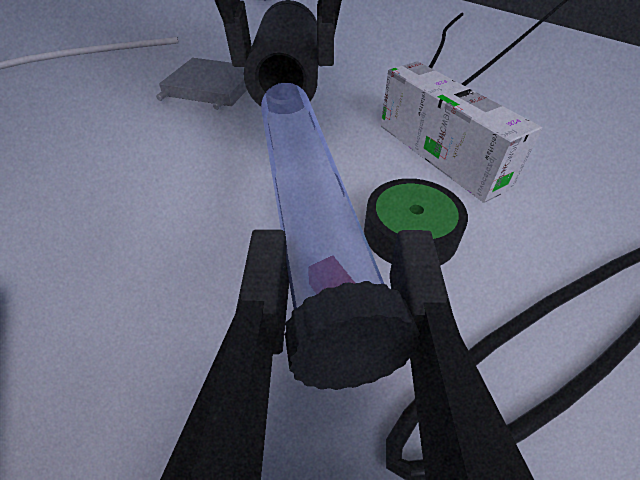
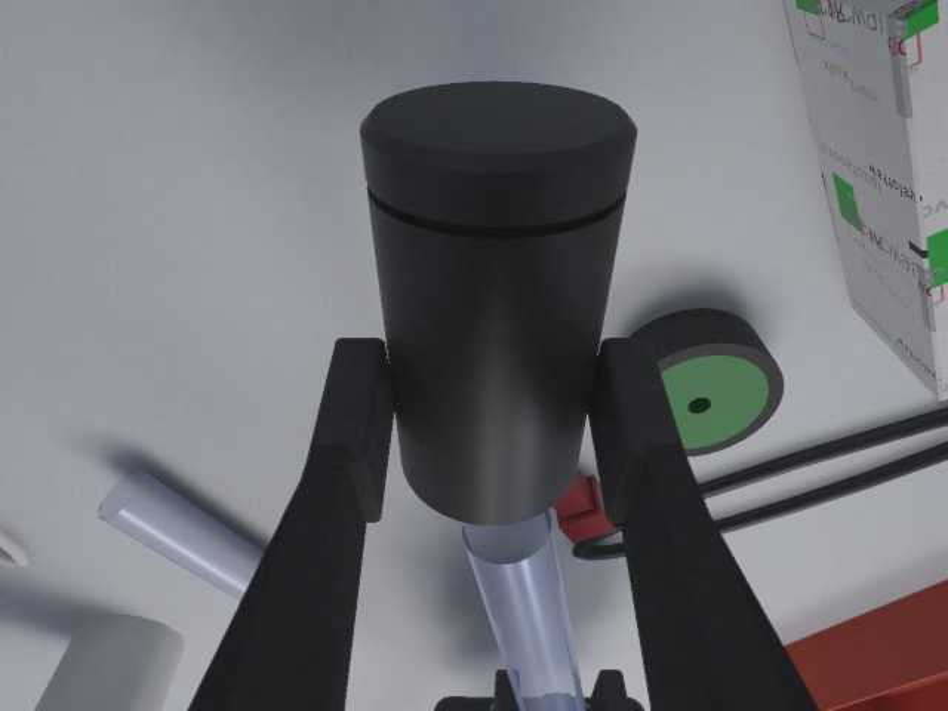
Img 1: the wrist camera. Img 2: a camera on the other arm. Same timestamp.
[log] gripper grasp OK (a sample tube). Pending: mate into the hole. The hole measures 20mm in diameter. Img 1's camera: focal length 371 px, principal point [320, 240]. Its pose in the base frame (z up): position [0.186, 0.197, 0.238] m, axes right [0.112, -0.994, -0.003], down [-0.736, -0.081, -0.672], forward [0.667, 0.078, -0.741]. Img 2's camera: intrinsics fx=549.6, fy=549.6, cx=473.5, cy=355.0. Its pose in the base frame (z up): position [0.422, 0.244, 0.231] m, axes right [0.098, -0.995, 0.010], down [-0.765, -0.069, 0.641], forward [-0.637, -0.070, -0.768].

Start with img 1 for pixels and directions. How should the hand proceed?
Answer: Swing the sample tube's rear end 10 degrees to the left and 7 degrees away from the viewer, pivoting on its tip. Shift the sample tube 3.8 mm to the left. Then guide it straight in.
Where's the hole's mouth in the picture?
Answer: [280, 79]
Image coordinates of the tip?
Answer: [285, 106]
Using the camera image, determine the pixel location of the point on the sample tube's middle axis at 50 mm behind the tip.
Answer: [304, 173]
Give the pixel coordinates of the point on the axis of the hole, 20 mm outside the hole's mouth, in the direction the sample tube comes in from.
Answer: [276, 101]
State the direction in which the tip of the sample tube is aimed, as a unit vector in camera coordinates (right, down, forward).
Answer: [-0.18, -0.66, 0.73]
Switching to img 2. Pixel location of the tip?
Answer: [505, 521]
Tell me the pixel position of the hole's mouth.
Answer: [489, 449]
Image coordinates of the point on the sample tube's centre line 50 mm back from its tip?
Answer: [536, 643]
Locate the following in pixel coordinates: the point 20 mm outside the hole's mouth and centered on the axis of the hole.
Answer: [487, 514]
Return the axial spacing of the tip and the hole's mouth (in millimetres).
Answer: 23.3 mm
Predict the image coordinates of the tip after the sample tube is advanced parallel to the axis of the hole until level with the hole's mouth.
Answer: [509, 447]
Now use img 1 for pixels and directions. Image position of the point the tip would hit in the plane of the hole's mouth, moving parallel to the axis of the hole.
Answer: [289, 81]
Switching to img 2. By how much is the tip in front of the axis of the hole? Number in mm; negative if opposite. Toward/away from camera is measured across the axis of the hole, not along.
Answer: -0.9
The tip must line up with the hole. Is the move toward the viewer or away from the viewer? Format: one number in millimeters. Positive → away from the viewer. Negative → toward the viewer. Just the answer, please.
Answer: -0.9
